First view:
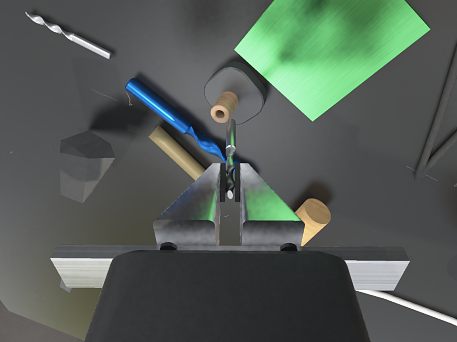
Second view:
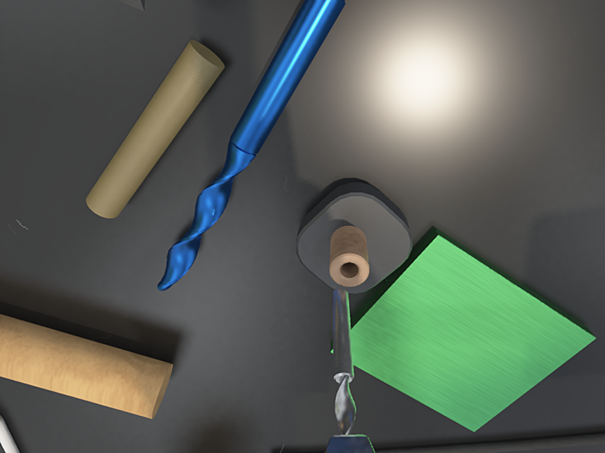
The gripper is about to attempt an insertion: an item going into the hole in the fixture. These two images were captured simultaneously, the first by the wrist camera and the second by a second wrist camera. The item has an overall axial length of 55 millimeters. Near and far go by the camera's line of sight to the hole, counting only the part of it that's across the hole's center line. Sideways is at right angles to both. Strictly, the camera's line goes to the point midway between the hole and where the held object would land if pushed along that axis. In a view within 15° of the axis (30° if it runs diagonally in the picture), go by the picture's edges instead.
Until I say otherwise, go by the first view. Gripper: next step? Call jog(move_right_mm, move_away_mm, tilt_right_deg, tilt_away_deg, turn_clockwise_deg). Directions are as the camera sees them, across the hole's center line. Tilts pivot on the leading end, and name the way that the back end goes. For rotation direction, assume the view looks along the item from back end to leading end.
jog(-7.0, 0.4, -14, 9, 0)
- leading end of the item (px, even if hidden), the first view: [231, 122]
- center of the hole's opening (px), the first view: [219, 114]
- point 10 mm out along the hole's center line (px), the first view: [213, 124]
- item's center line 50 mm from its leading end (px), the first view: [230, 186]
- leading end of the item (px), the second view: [339, 293]
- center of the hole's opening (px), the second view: [349, 271]
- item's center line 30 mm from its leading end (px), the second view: [345, 402]
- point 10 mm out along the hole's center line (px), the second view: [350, 293]
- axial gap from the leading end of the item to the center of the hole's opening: 0.7 mm
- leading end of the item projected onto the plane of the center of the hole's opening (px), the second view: [339, 291]
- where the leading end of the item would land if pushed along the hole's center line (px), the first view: [231, 121]

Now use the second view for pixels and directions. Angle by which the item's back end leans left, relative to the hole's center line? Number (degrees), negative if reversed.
-2

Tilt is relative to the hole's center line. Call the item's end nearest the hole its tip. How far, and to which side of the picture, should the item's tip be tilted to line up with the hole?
2° to the right
